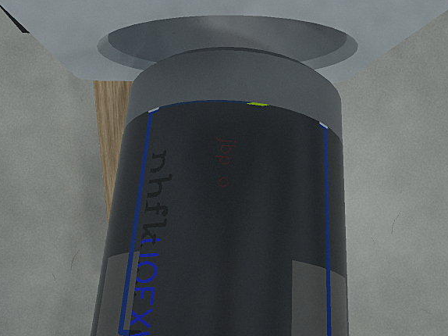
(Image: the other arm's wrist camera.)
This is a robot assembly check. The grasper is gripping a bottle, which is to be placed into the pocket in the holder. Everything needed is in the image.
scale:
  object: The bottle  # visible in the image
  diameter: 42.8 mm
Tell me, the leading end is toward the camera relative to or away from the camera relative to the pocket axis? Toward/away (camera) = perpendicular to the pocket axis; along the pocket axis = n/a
away
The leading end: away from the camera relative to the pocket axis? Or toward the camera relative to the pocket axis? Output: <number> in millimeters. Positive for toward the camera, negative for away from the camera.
-2.0
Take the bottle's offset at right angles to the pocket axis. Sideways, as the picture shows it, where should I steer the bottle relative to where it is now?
Further left
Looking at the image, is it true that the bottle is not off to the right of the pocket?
No
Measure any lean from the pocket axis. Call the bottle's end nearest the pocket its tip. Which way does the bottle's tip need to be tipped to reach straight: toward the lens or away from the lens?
Toward the lens, by 18.7°.
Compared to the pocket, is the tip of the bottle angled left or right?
Right.
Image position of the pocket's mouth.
[226, 53]
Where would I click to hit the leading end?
[234, 98]
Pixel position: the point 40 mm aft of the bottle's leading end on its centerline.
[221, 301]
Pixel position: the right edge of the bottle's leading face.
[329, 103]
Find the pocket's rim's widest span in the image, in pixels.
239 px
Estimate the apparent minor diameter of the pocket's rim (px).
57 px
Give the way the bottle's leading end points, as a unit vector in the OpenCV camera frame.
[0.08, -0.89, 0.45]
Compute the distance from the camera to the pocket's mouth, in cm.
11.6 cm
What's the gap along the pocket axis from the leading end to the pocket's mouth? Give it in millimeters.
9.0 mm
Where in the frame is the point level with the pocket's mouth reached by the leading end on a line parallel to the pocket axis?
[234, 55]
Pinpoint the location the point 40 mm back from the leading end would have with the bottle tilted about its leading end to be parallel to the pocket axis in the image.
[234, 300]
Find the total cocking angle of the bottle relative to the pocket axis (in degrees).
19.0°
